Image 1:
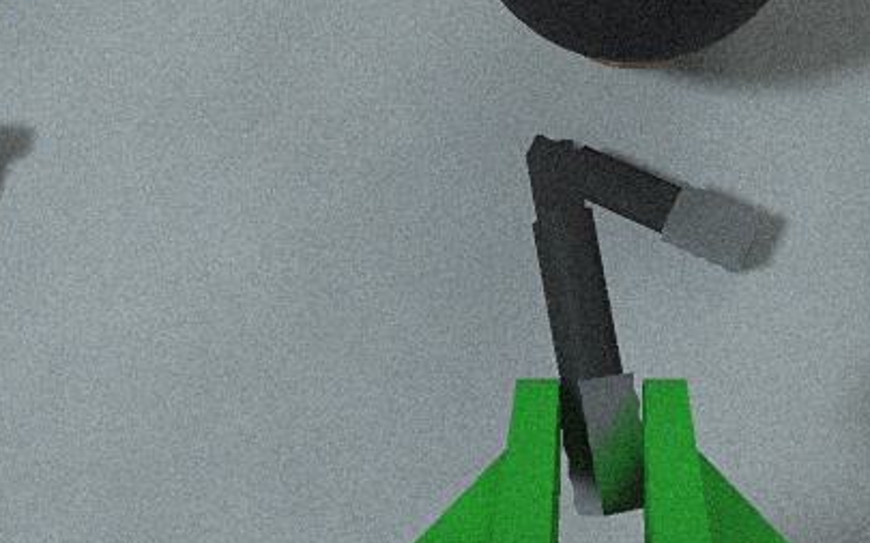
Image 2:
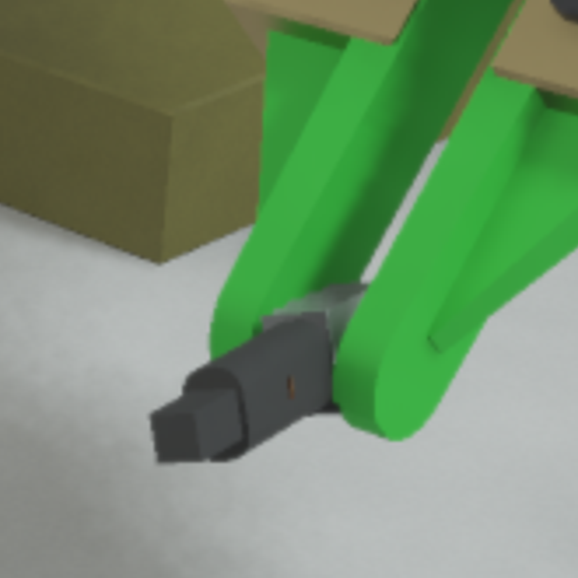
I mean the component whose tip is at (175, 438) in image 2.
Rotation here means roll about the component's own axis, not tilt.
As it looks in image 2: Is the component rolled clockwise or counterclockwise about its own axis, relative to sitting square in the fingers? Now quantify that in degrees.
19° counterclockwise
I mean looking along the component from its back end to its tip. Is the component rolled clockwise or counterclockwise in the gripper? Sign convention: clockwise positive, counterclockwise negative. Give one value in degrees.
19
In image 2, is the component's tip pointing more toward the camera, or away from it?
toward
